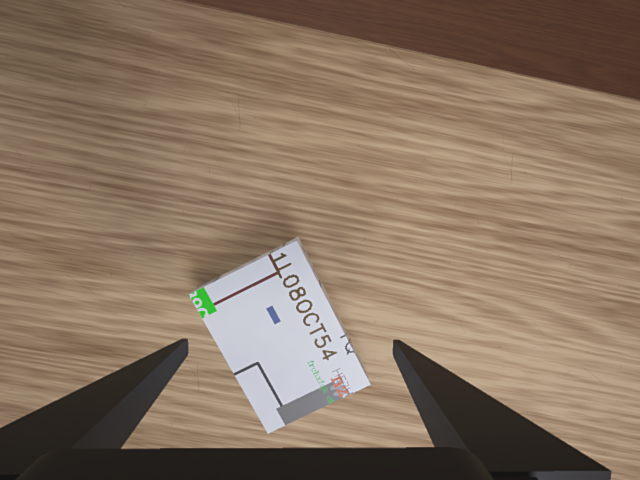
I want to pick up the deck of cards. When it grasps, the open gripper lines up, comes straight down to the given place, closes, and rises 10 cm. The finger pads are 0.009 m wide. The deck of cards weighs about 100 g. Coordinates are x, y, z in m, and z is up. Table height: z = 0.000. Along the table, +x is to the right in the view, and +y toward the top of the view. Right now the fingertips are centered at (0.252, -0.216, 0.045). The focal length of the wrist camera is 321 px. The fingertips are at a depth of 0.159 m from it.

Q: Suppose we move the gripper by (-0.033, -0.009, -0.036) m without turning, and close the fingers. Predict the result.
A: A finger hits the deck of cards on the way in.
